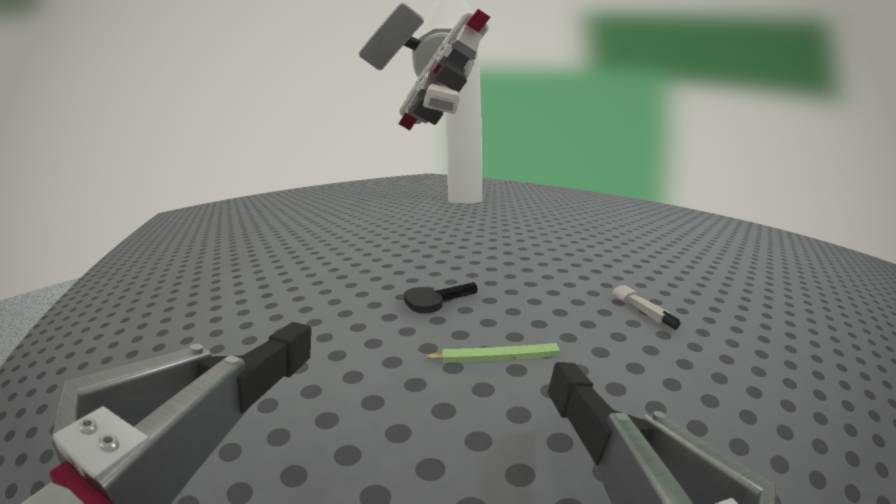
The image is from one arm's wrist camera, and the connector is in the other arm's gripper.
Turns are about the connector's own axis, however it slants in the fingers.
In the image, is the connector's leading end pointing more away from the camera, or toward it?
Toward
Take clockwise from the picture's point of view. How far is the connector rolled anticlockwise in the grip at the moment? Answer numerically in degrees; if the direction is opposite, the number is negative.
19
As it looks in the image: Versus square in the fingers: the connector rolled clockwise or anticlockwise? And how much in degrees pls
Anticlockwise, 19°
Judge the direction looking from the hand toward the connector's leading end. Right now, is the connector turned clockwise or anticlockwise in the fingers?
Clockwise
